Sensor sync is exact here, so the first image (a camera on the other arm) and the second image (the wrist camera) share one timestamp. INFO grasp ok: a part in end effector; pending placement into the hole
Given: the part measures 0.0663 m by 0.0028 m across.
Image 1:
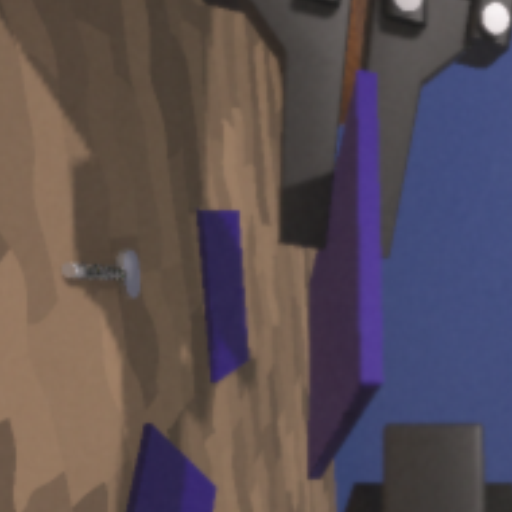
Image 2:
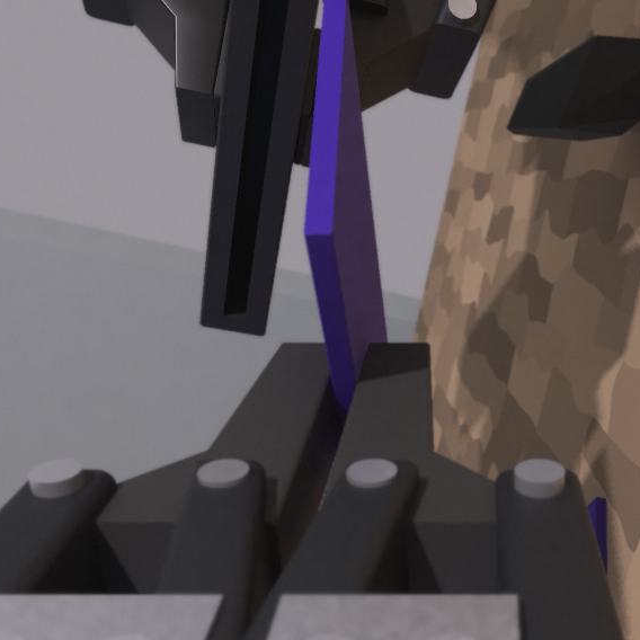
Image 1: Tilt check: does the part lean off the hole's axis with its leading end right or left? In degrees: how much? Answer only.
right, 2°
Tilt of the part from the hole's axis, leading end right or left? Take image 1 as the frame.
right
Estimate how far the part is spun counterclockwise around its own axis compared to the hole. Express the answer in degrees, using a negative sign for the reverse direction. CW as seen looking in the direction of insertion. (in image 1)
16
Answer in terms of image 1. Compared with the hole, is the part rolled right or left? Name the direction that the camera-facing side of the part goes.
right
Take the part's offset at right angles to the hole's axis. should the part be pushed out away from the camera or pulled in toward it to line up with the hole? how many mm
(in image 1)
pulled in toward the camera, 1.4 mm
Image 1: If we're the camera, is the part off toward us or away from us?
away from us
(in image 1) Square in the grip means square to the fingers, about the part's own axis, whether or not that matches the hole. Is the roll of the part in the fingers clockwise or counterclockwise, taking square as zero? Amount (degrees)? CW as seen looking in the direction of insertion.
0°
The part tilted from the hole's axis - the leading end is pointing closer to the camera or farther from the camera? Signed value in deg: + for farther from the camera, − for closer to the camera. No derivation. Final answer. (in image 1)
-4
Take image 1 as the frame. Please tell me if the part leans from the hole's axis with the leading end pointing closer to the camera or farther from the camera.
closer
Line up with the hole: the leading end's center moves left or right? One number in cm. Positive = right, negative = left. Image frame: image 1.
1.64
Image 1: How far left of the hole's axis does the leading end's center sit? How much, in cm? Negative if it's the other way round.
1.64
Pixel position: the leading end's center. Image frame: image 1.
(335, 444)
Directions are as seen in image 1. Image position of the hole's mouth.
(433, 463)
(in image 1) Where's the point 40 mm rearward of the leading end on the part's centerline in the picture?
(334, 229)
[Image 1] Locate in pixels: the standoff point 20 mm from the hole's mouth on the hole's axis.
(433, 347)
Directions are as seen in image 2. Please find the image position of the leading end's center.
(361, 192)
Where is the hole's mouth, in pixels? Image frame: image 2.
(254, 156)
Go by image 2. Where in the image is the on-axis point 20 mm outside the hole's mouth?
(236, 239)
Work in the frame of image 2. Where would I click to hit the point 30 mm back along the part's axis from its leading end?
(356, 341)
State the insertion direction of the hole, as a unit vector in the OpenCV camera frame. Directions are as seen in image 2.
[-0.04, -0.74, 0.67]
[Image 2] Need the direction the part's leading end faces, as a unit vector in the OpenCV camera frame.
[-0.06, -0.79, 0.61]
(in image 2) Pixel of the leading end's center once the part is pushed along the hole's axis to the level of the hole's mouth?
(362, 180)
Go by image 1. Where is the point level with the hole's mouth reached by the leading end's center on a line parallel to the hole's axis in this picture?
(334, 464)
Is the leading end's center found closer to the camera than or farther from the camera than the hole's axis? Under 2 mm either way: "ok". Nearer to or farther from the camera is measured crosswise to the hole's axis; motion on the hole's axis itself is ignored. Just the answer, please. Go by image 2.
ok
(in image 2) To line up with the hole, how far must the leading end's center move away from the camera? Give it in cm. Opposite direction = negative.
-0.07
